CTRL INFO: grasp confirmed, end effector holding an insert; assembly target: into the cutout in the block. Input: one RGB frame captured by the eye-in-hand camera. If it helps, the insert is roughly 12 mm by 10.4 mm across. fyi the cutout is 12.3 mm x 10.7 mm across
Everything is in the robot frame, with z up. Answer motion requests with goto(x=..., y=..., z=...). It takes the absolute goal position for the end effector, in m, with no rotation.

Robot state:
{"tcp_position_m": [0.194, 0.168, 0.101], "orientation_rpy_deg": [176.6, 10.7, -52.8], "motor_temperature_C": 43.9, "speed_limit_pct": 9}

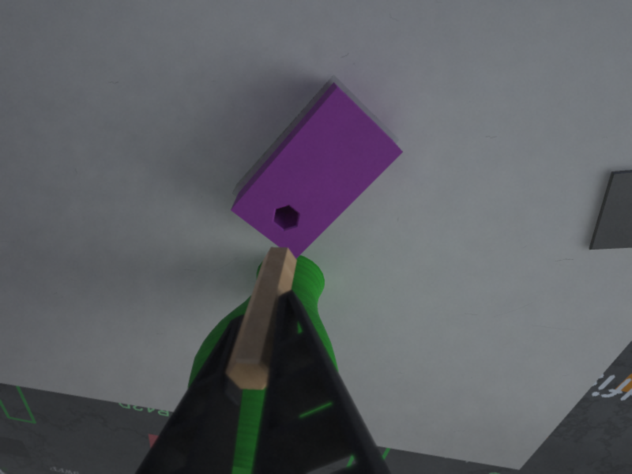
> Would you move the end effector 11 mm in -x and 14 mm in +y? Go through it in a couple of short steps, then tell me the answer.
Now at [0.194, 0.168, 0.101]
Move by [-0.011, 0.014, 0.000]
x: 0.194 - 0.011 = 0.183
y: 0.168 + 0.014 = 0.182
z: 0.101 + 0.000 = 0.101
Final answer: goto(x=0.183, y=0.182, z=0.101)
